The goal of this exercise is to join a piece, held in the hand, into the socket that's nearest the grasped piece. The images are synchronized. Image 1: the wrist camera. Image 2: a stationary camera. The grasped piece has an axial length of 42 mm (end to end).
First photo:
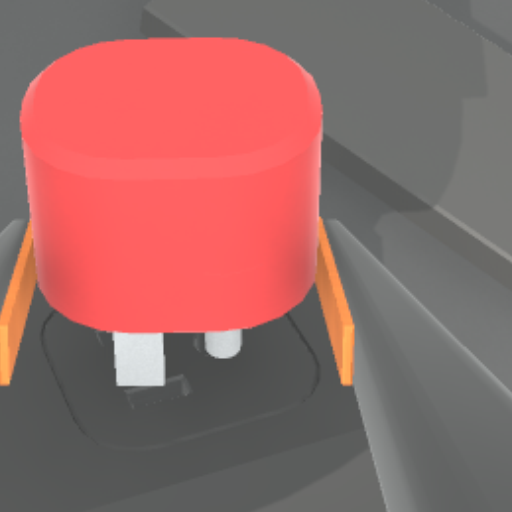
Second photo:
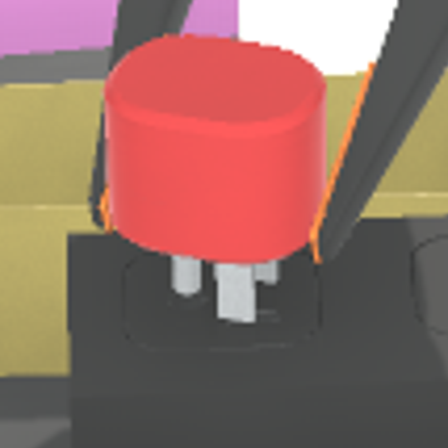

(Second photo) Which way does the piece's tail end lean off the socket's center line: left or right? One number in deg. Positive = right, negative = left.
1
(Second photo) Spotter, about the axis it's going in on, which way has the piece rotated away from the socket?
Clockwise
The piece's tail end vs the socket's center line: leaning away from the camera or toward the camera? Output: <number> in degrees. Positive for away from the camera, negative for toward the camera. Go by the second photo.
1
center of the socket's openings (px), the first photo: (177, 350)
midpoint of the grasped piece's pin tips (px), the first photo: (179, 349)
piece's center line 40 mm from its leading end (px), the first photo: (170, 105)
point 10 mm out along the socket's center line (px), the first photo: (176, 294)
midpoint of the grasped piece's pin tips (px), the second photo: (220, 294)
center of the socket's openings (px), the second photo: (221, 296)
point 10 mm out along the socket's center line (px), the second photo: (219, 247)
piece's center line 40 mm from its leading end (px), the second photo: (215, 86)
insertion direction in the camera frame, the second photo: [0.04, 0.71, 0.70]
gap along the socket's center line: 0.3 mm
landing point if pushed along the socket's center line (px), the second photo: (220, 296)
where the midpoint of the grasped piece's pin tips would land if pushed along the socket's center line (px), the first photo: (179, 351)
